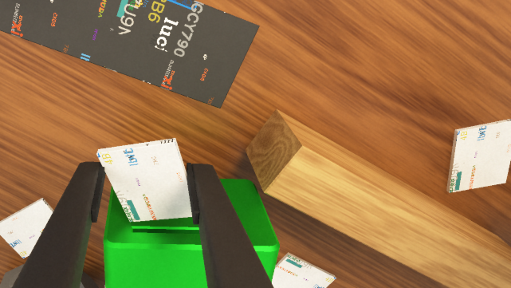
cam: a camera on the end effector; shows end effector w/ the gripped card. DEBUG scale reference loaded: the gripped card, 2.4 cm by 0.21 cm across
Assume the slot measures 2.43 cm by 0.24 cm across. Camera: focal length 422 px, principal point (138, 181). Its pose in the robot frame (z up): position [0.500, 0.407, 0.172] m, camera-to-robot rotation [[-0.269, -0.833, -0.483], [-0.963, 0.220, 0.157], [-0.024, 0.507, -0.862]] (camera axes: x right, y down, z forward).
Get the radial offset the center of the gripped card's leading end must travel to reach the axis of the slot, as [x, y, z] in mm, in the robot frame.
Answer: [-0.5, -1.6, 1.4]
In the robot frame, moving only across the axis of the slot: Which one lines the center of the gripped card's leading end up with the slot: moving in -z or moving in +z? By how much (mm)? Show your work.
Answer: Move right ≈ 1.8 mm, along [-0.28, -0.96, 0.06]
Move away from the camera ≈ -1.3 mm, along [-0.02, -0.06, -1.00]
z: 1.8 × 0.06 + -1.3 × -1.0 = 1.4 mm
=> 1.4 mm +z
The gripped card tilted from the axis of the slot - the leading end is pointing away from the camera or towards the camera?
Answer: Away
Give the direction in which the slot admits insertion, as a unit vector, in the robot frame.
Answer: [-0.96, 0.28, 0.00]
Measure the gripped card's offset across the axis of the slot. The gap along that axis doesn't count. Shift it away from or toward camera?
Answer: Toward
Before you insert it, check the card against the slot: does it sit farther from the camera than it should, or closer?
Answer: Farther
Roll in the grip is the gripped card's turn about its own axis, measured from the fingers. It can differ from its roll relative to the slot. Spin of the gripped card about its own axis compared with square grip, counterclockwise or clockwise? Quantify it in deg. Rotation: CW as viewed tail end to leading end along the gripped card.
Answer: 8 degrees clockwise
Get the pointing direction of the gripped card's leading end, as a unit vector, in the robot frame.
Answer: [-0.98, -0.03, -0.21]
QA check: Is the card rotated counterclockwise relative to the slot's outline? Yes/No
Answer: No
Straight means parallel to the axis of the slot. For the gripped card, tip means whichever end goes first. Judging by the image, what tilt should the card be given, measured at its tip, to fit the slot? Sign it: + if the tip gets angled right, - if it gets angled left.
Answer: -17°
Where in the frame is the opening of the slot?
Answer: (168, 229)
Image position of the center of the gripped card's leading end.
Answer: (163, 217)
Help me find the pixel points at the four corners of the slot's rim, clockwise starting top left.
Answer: (132, 227), (203, 228), (204, 232), (132, 231)
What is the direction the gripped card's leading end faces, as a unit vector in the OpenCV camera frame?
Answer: [0.30, 0.70, 0.65]
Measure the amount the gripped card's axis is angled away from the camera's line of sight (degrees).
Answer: 44
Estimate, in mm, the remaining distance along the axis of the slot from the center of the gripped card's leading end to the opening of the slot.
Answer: 4.3 mm
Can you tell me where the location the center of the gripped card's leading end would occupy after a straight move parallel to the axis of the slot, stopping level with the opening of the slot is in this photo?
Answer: (163, 227)
